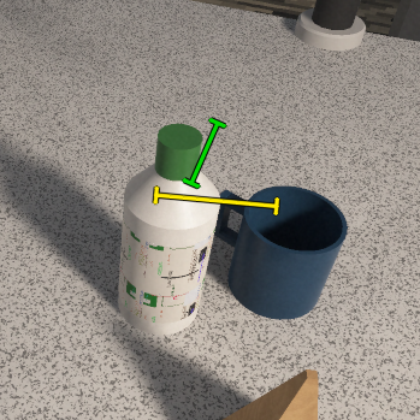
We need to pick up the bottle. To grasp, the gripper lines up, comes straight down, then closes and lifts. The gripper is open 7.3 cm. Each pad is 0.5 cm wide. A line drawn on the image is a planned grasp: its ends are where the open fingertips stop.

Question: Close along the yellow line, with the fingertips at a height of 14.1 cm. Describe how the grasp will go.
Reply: The fingers miss it, and close on air.
